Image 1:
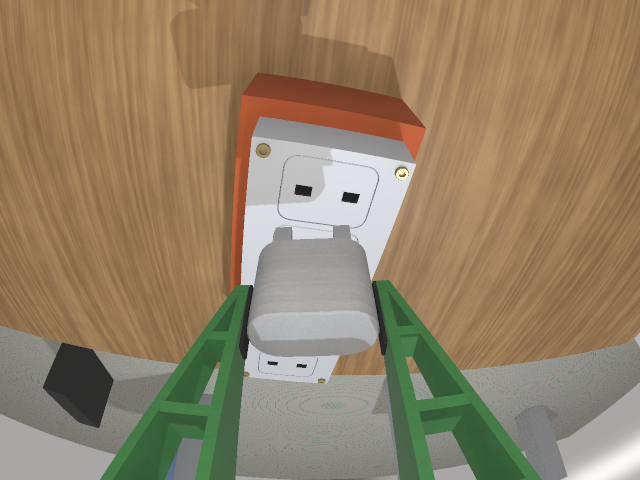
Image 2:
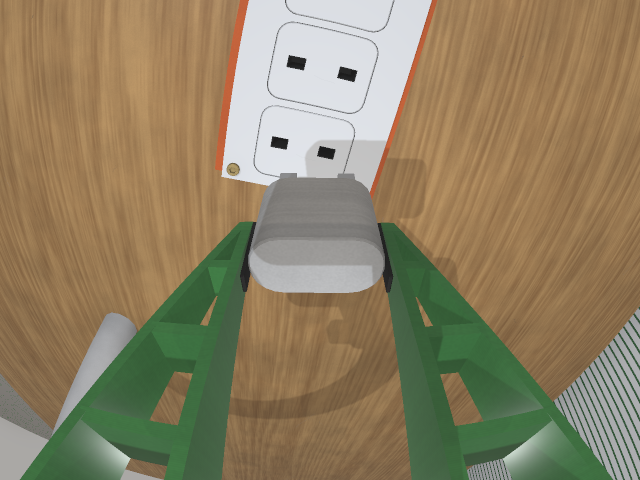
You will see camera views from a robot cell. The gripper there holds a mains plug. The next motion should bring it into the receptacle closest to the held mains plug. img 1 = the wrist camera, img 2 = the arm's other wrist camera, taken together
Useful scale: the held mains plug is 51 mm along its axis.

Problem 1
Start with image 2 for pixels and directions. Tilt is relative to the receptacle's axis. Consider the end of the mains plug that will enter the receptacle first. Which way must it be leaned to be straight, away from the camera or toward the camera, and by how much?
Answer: Away from the camera, 2°
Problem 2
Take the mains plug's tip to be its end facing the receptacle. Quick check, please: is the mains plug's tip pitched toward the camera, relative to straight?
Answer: Yes
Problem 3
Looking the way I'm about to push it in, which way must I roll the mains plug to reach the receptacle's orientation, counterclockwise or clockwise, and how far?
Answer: Clockwise, 12°.
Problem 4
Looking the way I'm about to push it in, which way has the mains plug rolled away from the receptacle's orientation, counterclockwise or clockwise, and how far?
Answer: Counterclockwise, 12°.
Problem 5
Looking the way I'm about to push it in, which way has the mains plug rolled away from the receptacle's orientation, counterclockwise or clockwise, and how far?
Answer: Counterclockwise, 12°.
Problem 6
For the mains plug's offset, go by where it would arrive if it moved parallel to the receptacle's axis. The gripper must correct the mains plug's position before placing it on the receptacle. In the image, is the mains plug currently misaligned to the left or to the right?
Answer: To the right
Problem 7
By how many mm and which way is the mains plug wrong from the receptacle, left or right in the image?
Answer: 7 mm right
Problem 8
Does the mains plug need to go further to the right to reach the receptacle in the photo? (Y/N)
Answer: N
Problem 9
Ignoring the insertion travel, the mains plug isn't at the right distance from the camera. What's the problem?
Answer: It's too far from the camera.
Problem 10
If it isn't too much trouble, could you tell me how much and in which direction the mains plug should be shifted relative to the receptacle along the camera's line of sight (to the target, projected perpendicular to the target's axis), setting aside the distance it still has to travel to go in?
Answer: 1 mm toward the camera
